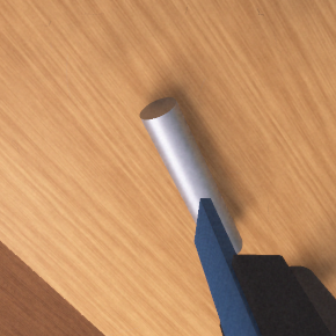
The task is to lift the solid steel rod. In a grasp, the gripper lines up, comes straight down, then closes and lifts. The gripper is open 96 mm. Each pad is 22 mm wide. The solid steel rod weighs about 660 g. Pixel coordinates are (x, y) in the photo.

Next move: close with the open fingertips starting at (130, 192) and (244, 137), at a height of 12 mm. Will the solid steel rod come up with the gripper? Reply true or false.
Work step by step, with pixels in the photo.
Way in: clear.
The fingers overlap it by 16 mm from their tips.
Width at the pads: 28 mm
Once gripped, the pads press on it head-on.
Weight: about 660 g
Center of mass: (194, 181), 14 mm horizontally from the middle of where it's gripped
The pads can hold that.
Answer: true
